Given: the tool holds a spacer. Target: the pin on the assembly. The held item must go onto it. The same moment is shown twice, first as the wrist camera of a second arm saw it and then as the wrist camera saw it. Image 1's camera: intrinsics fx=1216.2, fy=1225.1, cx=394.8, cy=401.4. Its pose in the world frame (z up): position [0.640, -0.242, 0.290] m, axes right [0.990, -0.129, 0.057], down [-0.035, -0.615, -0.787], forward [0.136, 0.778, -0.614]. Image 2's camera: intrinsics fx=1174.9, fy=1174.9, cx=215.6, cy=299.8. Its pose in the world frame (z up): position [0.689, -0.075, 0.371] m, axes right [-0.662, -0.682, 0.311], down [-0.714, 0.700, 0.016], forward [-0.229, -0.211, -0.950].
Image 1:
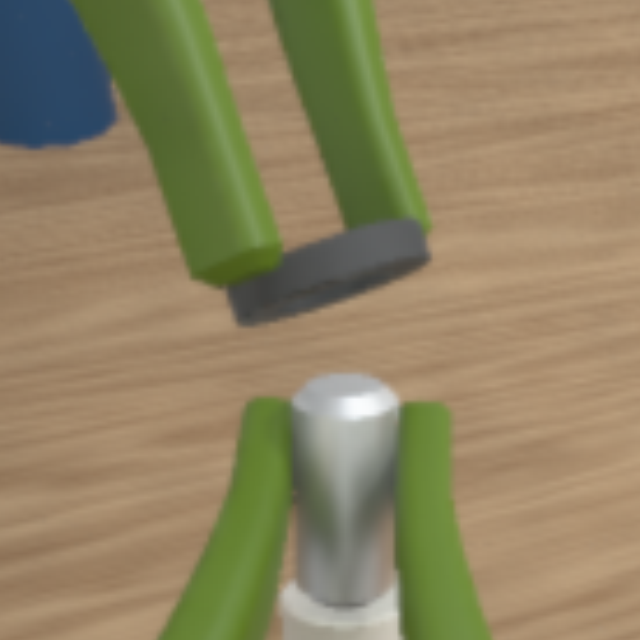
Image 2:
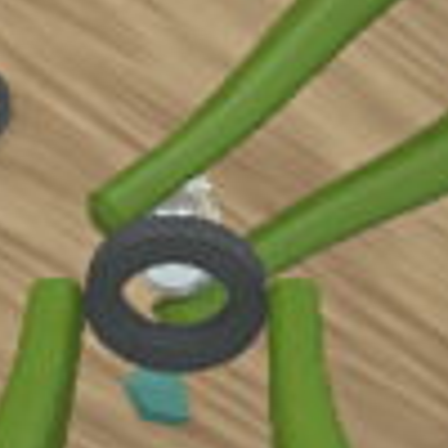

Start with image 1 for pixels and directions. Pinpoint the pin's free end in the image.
(344, 385)

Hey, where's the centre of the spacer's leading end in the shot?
(335, 293)

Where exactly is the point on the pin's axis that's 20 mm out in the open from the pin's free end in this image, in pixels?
(344, 233)

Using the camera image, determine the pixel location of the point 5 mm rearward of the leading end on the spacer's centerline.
(322, 256)

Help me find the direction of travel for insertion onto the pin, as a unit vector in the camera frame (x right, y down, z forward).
[-0.01, 0.95, 0.32]

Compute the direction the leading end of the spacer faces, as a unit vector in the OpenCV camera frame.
[0.32, 0.95, -0.01]

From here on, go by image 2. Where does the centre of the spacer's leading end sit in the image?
(176, 284)

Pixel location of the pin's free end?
(175, 256)

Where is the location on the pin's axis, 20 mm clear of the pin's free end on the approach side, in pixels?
(180, 286)

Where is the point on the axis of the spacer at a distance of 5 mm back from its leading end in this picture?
(175, 307)

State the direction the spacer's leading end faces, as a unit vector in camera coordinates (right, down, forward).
[0.02, -0.66, 0.75]

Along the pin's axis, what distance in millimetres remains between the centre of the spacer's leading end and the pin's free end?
12.0 mm

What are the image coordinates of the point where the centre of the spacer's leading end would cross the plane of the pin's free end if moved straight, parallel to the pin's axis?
(174, 267)

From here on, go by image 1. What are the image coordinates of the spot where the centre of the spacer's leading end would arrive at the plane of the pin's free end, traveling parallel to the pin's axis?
(335, 382)

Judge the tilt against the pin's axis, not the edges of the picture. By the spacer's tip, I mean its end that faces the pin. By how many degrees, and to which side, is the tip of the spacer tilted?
19° to the right

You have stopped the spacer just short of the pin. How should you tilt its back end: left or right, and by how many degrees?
Right, 19°

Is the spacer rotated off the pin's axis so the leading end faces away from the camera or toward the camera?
toward

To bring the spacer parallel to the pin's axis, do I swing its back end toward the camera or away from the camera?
toward

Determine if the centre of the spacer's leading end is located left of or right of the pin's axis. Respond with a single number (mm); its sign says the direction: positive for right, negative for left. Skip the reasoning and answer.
-1.2

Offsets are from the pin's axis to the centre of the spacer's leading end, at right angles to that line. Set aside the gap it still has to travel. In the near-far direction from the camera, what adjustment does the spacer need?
Move it nearer the camera.

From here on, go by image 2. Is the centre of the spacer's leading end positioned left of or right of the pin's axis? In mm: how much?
0.2 mm left
